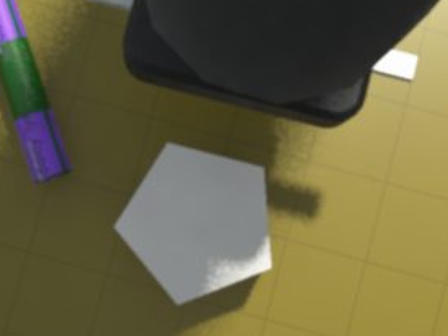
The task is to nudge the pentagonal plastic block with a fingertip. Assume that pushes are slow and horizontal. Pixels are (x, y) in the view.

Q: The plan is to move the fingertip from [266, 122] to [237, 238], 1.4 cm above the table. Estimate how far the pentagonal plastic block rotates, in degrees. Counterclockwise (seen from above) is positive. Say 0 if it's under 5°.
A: -30
